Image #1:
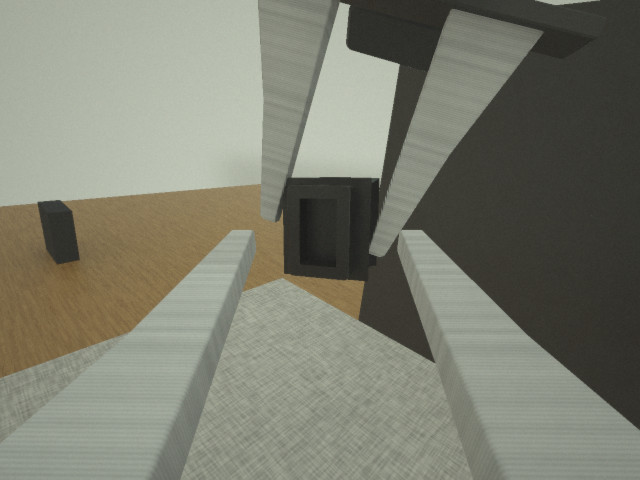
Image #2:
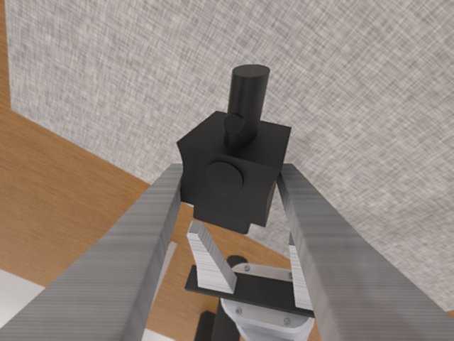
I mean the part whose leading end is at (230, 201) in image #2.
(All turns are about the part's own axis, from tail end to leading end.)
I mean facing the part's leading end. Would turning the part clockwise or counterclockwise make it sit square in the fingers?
clockwise
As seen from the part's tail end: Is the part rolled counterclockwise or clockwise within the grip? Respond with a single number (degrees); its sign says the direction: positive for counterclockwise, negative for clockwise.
-17
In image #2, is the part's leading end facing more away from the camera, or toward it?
away
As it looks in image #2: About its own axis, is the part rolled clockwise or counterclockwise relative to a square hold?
clockwise
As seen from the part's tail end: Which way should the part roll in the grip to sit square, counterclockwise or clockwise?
counterclockwise
